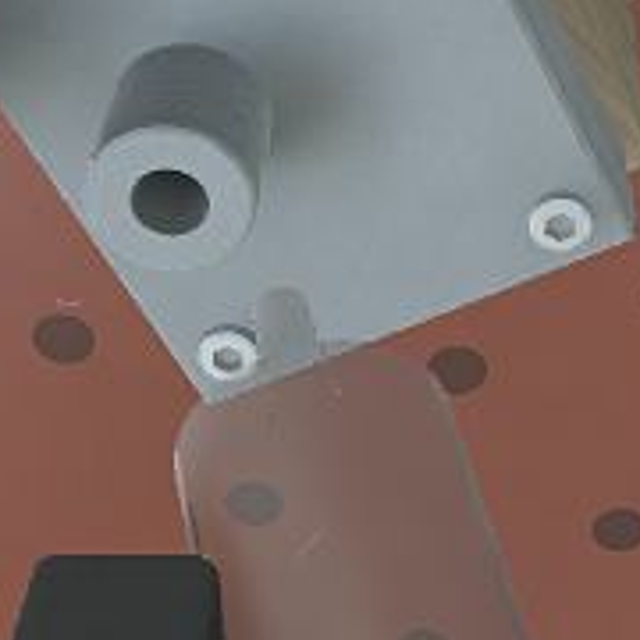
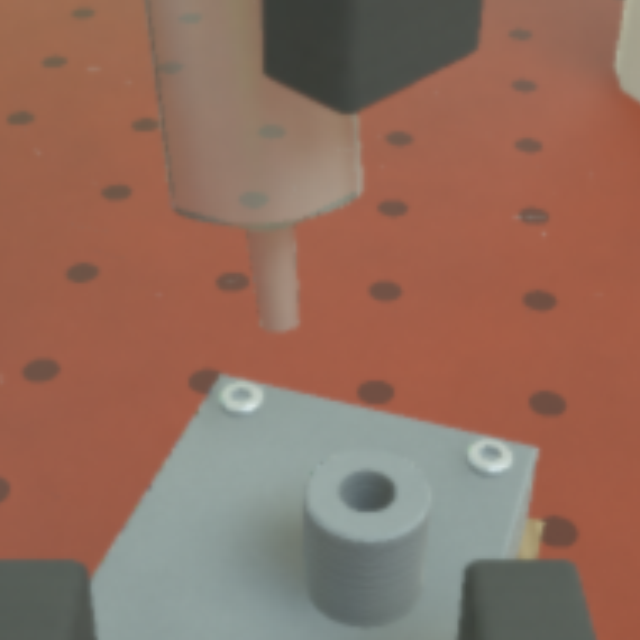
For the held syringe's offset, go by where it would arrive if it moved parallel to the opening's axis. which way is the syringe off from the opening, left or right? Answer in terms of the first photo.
right
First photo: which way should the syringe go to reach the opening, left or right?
left
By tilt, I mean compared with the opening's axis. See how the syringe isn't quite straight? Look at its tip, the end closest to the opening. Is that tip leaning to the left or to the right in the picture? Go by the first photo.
Left
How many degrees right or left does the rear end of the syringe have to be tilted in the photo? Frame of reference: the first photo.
16° left.
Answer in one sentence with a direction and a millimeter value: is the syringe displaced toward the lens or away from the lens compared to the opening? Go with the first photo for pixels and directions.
It is displaced 5 mm toward the lens.
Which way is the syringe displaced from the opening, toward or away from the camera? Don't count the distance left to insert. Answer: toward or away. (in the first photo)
toward
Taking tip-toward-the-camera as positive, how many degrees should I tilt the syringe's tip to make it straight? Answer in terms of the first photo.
-5 degrees
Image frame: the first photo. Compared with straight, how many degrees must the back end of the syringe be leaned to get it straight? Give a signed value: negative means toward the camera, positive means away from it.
-5°
